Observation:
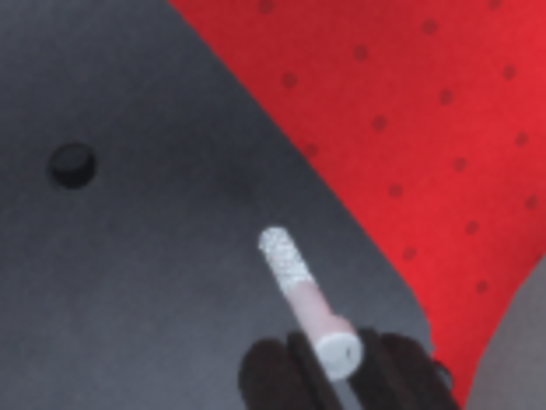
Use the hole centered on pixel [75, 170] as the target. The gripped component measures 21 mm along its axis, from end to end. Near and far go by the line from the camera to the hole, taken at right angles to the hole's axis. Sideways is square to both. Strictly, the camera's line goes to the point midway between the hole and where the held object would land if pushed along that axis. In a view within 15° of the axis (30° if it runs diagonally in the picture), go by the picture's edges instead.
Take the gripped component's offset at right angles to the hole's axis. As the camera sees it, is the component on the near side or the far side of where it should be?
the far side
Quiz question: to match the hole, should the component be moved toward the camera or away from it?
Toward it
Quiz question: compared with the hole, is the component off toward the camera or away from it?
Away from it
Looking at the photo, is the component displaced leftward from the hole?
No
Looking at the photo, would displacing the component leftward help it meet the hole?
Yes
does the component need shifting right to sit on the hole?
no
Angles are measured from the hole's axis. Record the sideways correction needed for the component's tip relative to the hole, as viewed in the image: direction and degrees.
Left, 3.1°
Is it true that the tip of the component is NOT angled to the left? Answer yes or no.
yes
